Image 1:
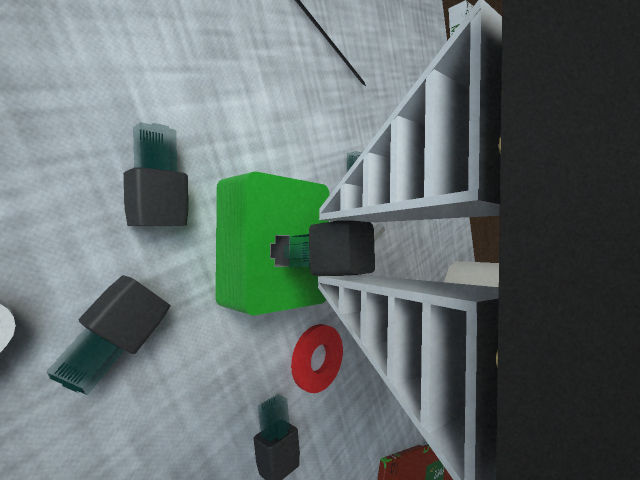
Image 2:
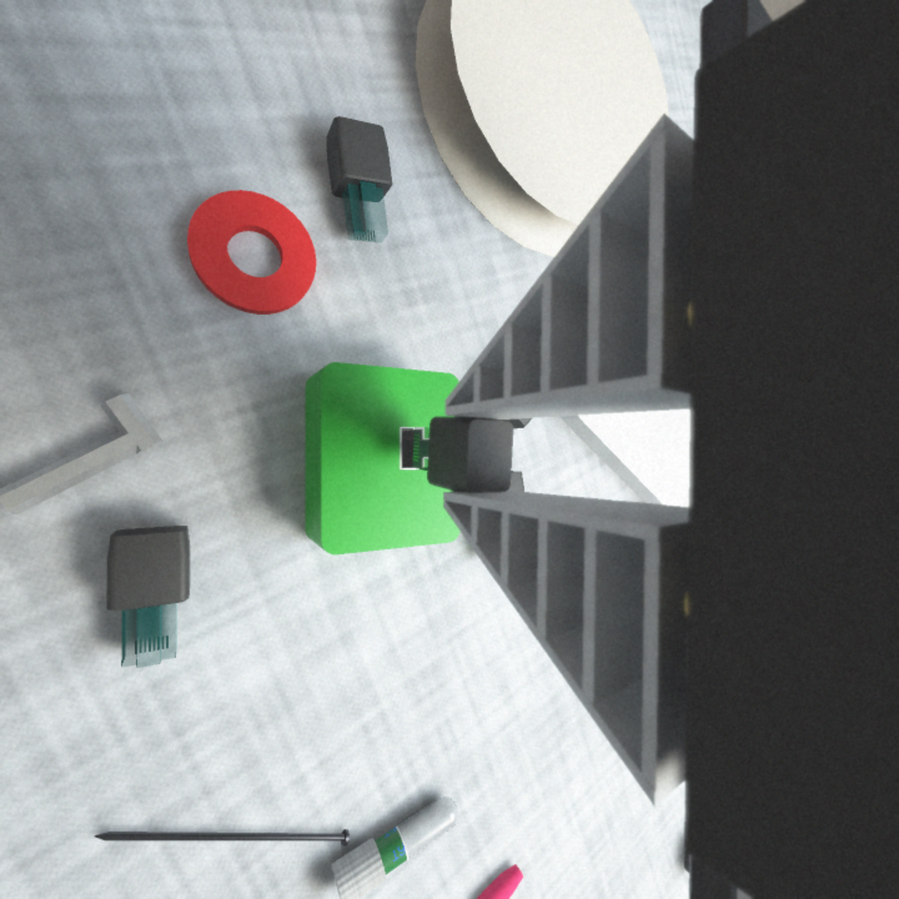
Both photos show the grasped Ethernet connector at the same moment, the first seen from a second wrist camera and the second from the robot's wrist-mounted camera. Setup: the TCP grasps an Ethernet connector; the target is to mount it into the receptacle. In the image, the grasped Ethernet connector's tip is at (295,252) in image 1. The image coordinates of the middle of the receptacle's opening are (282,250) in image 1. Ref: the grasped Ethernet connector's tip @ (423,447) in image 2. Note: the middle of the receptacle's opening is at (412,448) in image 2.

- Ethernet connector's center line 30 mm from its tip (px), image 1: (354,247)
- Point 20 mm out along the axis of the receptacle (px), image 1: (317,252)
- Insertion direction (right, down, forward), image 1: [-0.71, -0.02, 0.70]
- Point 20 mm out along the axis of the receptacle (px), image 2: (443,447)
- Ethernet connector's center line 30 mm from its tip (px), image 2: (482,455)
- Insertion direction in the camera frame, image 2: [-0.48, 0.01, 0.88]
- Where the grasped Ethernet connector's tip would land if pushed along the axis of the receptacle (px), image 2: (412,447)
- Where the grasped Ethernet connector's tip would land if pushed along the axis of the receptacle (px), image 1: (282,251)

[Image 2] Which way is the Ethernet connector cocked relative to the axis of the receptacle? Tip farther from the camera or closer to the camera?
Closer

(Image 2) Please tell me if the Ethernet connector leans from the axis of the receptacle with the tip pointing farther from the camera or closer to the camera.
Closer

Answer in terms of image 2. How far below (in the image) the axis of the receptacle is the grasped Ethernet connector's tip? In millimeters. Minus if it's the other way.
-0.2

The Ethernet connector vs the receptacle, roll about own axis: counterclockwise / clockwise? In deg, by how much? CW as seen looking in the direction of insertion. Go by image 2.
Clockwise, 1°

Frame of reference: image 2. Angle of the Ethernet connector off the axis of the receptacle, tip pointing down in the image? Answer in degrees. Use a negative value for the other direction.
-5

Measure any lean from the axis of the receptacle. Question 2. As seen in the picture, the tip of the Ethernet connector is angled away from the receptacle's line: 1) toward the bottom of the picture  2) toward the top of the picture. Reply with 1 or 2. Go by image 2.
2

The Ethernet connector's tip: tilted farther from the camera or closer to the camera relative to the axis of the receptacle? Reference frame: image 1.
Farther
